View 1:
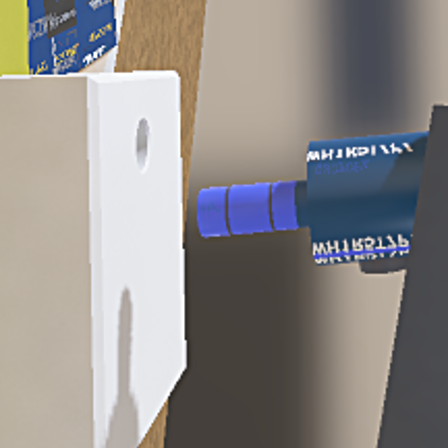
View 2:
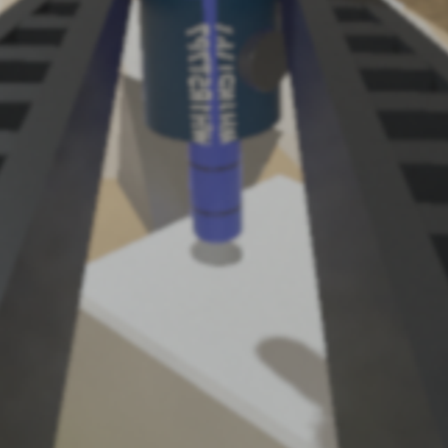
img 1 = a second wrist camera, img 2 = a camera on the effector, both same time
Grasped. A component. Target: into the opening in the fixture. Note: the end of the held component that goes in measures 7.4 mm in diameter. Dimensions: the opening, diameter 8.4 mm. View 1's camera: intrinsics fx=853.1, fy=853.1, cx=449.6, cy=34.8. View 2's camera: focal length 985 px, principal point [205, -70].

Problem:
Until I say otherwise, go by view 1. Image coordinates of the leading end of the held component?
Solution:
[202, 213]
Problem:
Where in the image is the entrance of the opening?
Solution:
[143, 145]
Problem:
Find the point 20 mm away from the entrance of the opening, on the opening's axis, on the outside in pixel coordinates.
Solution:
[266, 140]
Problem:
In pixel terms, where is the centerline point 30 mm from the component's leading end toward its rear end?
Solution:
[397, 195]
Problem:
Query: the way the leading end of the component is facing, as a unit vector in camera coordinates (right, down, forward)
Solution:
[-0.99, 0.08, -0.06]
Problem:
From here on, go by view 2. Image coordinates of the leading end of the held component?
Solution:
[217, 230]
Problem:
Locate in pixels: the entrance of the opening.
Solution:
[217, 251]
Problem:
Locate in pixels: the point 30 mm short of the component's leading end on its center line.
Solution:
[209, 25]
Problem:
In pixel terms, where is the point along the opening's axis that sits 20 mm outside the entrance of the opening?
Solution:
[220, 131]
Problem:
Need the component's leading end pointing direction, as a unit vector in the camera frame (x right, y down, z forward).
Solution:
[0.04, 0.98, 0.19]
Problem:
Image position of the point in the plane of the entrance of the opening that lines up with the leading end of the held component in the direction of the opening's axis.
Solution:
[216, 303]
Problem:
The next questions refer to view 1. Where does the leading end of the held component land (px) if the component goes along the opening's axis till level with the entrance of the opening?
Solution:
[126, 216]
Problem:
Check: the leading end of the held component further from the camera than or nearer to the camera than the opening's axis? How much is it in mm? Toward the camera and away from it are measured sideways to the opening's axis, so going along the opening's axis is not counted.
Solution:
Nearer, 9.2 mm
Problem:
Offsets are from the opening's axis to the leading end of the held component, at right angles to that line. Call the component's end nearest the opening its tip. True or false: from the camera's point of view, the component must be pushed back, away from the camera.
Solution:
True
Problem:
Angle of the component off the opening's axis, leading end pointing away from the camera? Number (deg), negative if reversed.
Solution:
2
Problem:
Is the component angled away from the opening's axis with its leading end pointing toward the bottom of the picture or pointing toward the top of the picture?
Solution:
Down
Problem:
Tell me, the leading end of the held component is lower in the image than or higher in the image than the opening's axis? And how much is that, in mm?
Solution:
Lower, 11.0 mm
